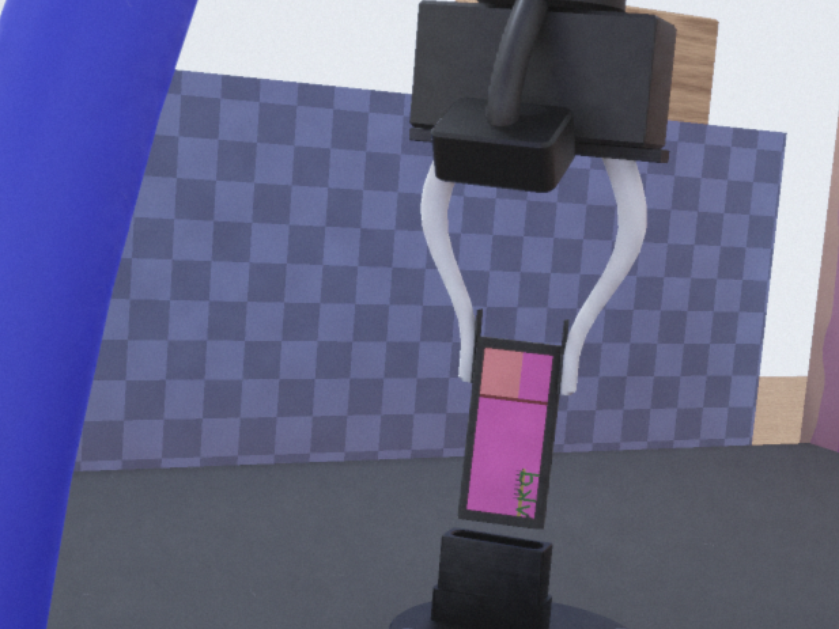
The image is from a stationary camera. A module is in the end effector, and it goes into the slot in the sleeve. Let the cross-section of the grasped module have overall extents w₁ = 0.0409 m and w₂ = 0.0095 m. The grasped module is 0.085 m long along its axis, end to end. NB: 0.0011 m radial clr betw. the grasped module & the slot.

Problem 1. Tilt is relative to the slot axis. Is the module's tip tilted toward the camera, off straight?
Yes.
